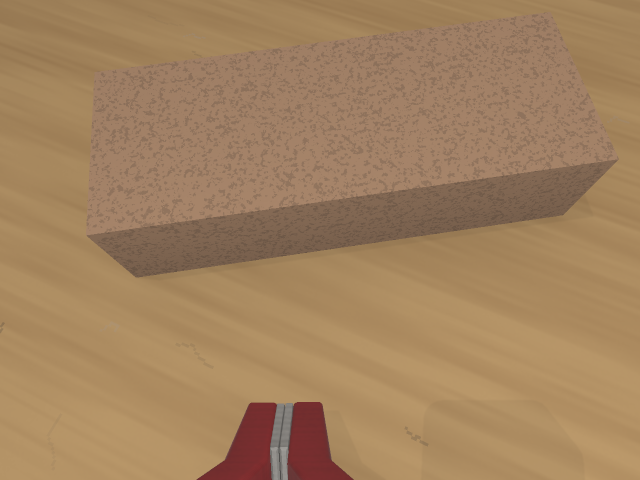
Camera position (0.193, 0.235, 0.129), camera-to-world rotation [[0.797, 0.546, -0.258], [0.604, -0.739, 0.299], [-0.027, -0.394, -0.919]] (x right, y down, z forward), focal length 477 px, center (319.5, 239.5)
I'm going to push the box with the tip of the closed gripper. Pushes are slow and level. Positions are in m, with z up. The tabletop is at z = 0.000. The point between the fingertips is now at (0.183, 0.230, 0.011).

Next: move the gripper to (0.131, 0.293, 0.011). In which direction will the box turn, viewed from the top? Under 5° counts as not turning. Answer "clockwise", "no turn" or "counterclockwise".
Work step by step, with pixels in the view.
The push goes from (286, 432) to (283, 135).
In the view, it goes mostly up.
The center of mass is at (339, 147). Projected to the push's height, it's at (339, 154).
The push's line passes left of the center of mass.
Pushing up, left of the center of mass, turns it clockwise.
Answer: clockwise
